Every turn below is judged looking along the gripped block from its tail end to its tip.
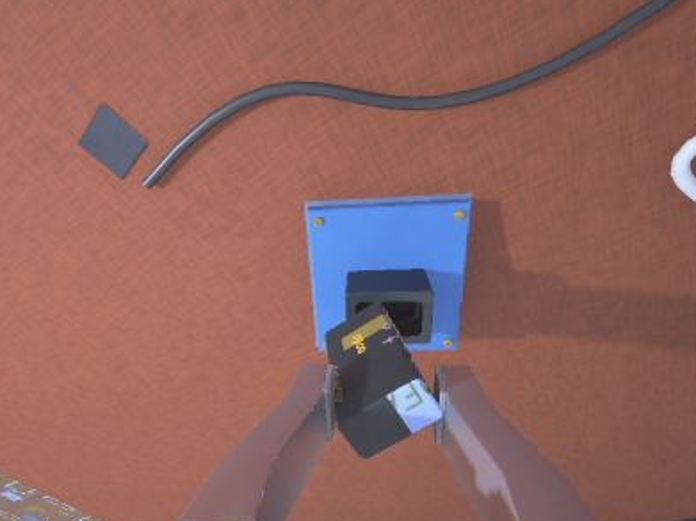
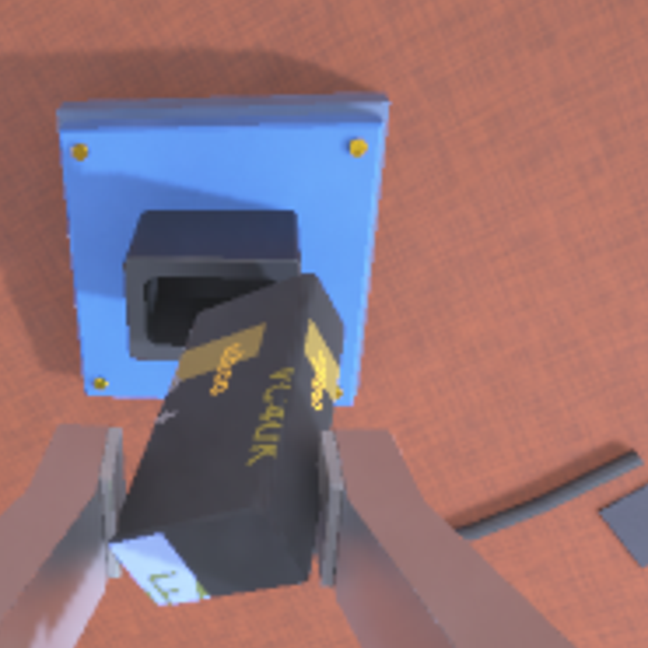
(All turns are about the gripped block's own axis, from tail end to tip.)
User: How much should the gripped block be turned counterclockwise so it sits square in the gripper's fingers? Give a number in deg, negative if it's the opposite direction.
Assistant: -30
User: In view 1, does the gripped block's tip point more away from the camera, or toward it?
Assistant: away
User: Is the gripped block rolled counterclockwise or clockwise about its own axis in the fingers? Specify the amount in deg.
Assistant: counterclockwise, 30 degrees
